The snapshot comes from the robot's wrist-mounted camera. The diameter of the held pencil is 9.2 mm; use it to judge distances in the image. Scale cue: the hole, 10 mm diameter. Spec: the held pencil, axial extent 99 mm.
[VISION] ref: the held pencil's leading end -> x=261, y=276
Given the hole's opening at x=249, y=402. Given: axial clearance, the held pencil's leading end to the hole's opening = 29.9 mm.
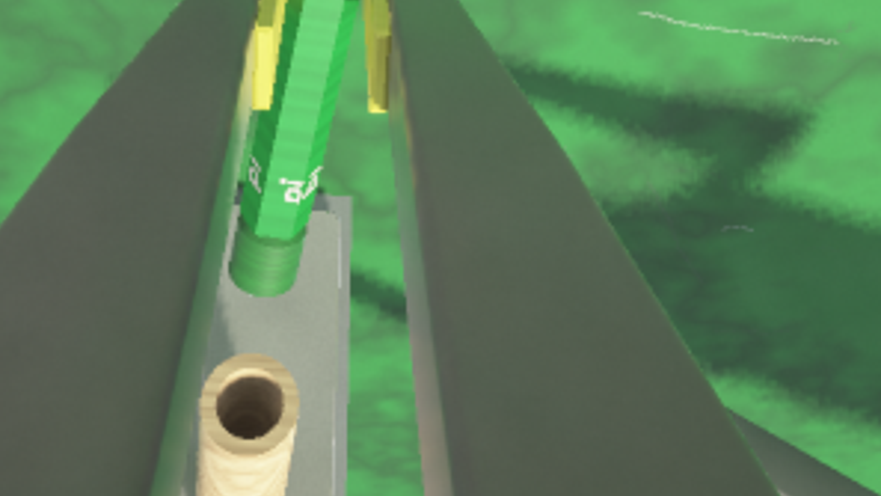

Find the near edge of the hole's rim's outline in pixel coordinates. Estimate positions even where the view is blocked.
x=246, y=439
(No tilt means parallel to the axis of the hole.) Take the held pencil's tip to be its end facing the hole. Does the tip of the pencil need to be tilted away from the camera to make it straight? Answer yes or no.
yes
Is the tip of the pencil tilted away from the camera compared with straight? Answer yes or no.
no
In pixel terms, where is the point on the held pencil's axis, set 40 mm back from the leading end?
x=318, y=12
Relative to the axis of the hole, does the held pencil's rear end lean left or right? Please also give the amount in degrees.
Right, 5°
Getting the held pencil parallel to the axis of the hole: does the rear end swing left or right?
Left
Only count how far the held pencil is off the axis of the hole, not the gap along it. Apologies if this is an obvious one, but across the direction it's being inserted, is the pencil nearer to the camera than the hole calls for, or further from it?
further
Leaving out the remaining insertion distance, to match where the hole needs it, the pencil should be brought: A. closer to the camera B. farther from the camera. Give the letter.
A
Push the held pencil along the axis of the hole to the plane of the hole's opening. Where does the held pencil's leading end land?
x=249, y=383
